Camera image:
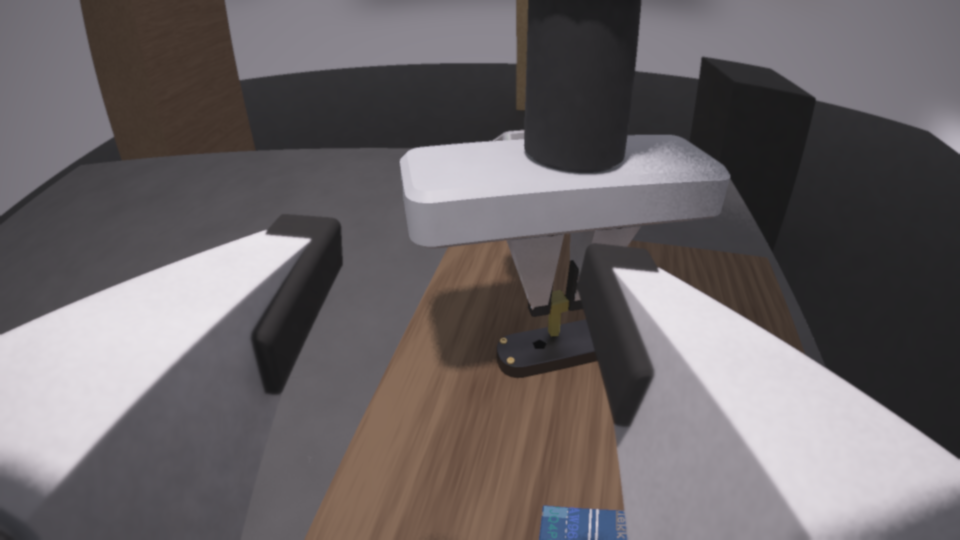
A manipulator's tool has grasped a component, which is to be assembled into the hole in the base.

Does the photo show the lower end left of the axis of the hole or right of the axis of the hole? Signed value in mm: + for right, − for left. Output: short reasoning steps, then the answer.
Lower end at [554, 332], hole at [539, 344]
Gap along the axis ≈ 1.3 mm
Pushed straight in, it lands at [554, 333]
Its miss has a component of 13.4 px right
Scale that way ≈ 1.67 px/mm
Offset = 13.4 / 1.67 = 8.0 mm
=> 8.0
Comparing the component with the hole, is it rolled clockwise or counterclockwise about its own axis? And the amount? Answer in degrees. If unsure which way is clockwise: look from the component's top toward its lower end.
counterclockwise, 4 degrees
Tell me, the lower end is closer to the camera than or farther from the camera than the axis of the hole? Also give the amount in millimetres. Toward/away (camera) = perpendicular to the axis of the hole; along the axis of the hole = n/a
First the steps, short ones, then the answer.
Lower end at [554, 332], hole at [539, 344]
Gap along the axis ≈ 1.3 mm
Pushed straight in, it lands at [554, 333]
Its miss has a component of 11.6 px farther from the camera
Scale that way ≈ 1.19 px/mm
Offset = 11.6 / 1.19 = 9.7 mm
=> farther, 9.7 mm
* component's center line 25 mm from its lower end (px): [556, 301]
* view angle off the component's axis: 44 degrees
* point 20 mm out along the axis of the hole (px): [541, 319]
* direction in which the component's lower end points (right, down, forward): [0.06, 0.79, 0.61]
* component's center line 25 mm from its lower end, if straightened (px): [557, 300]
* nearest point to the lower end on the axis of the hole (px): [539, 342]
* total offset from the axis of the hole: 12.7 mm
